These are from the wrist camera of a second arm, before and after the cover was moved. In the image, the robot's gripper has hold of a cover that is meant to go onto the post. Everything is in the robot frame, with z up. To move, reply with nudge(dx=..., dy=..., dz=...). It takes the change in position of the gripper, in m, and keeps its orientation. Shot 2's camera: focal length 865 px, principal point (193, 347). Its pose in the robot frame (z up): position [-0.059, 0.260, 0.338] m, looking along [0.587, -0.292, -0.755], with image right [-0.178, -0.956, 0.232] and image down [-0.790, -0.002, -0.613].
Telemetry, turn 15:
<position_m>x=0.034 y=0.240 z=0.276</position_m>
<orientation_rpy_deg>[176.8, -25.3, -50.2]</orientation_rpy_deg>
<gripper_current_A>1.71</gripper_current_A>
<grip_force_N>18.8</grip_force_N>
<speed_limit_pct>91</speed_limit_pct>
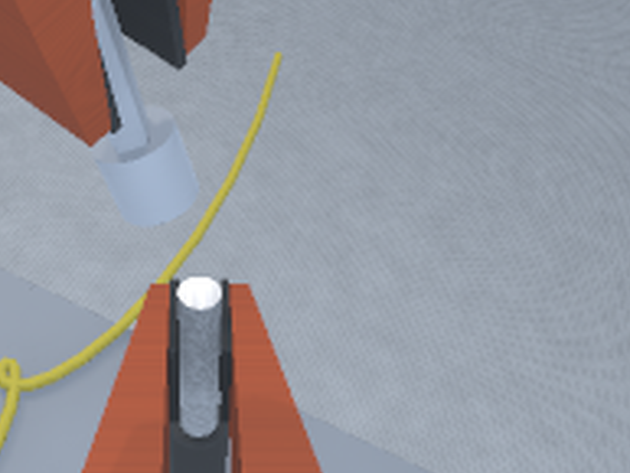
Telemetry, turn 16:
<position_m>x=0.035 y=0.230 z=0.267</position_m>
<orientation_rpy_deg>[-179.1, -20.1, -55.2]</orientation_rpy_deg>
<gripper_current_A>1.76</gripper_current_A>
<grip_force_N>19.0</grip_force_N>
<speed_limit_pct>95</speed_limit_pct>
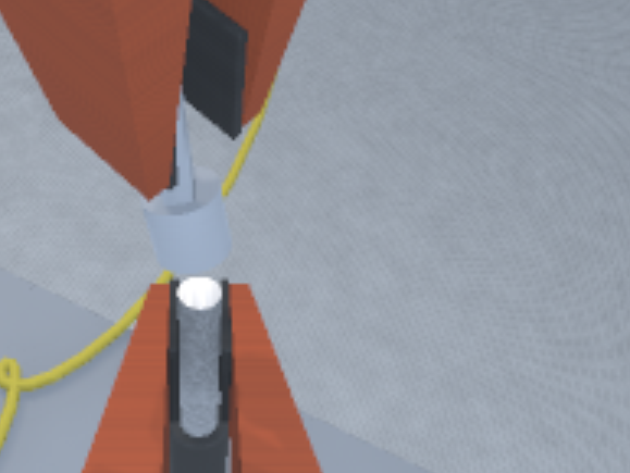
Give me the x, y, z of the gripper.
x=0.035 y=0.230 z=0.267
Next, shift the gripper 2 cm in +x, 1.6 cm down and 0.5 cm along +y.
nudge(dx=0.020, dy=0.005, dz=-0.016)
